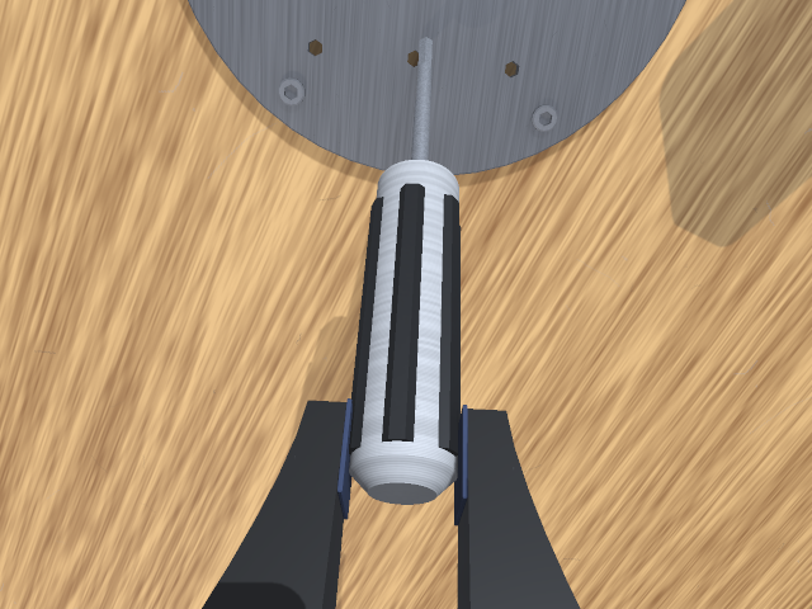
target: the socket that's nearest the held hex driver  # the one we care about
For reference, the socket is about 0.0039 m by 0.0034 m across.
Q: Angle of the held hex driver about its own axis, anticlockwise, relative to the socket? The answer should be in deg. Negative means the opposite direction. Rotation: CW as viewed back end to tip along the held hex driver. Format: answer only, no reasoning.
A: 4
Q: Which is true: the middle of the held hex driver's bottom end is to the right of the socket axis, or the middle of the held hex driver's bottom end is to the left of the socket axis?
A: Right
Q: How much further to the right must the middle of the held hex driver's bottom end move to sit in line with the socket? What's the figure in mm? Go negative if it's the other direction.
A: -2.6
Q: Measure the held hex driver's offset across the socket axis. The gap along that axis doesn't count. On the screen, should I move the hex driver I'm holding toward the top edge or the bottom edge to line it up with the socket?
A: bottom
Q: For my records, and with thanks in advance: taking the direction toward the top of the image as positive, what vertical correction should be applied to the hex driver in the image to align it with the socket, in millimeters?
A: -3.5 mm
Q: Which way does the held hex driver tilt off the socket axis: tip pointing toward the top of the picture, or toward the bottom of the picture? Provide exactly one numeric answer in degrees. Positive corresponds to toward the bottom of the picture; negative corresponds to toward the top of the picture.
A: -35
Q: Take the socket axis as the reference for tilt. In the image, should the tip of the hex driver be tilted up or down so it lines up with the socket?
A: down
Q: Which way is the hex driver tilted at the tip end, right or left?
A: Right
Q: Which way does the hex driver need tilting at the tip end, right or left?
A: Left
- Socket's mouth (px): (414, 58)
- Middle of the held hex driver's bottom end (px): (425, 42)
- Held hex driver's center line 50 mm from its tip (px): (417, 196)
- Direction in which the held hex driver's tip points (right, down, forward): [0.05, -0.84, 0.54]
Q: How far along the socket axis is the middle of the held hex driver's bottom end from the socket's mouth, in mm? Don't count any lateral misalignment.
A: Unclear from nearly end-on: probably 0 to 11 mm. A look from the side would help.
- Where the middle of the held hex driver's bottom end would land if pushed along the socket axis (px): (425, 43)
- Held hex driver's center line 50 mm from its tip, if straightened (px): (442, 37)
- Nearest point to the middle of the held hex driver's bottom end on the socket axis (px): (415, 58)
